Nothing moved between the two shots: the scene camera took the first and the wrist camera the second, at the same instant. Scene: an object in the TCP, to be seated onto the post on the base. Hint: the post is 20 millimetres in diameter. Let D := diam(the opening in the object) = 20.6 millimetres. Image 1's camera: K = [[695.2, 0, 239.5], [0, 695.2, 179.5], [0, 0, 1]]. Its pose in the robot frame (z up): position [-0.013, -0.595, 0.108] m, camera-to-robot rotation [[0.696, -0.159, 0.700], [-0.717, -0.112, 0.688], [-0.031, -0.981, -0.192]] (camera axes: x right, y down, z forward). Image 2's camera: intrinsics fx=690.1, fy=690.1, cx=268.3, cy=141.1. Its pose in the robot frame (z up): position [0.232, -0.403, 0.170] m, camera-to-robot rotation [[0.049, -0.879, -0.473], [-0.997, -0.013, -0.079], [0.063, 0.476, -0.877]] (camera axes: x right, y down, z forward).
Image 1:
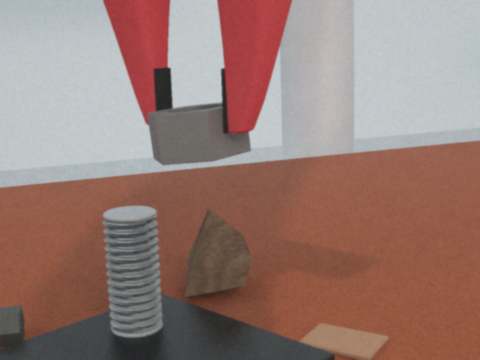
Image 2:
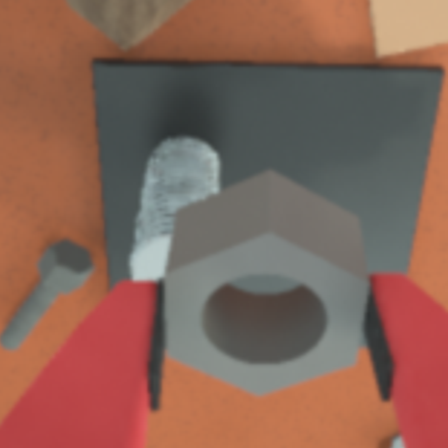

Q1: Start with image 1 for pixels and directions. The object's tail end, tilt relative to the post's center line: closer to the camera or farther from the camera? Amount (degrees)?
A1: farther, 1°
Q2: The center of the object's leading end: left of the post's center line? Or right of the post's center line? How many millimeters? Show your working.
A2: Leading end at (201, 155), post at (129, 211)
Gap along the axis ≈ 19.5 mm
Pushed straight on, it lands at (203, 208)
Its miss has a component of 74.1 px right
Scale that way ≈ 2.76 px/mm
Offset = 74.1 / 2.76 = 26.8 mm
So: right, 26.8 mm
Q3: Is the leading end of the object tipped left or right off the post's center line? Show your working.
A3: Leading end at (201, 155)
10 mm back along its center line: (197, 127)
If it were straight, that would be at (200, 127)
The difference has a component of 2.4 px left
At about 2.8 px/mm, that's 2.4 / 2.8 = 0.9 mm
Its tail end leans asin(0.9 / 10) = 5° that way, so its leading end points right
So: right
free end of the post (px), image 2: (175, 271)
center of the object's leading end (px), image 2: (265, 252)
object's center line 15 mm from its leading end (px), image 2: (264, 312)
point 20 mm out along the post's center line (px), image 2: (169, 336)
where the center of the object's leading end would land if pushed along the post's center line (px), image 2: (259, 194)
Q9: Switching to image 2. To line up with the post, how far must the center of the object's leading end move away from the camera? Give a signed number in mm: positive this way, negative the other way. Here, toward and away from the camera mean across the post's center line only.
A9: 19.9
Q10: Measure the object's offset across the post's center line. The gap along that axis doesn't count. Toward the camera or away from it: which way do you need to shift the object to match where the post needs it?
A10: Away
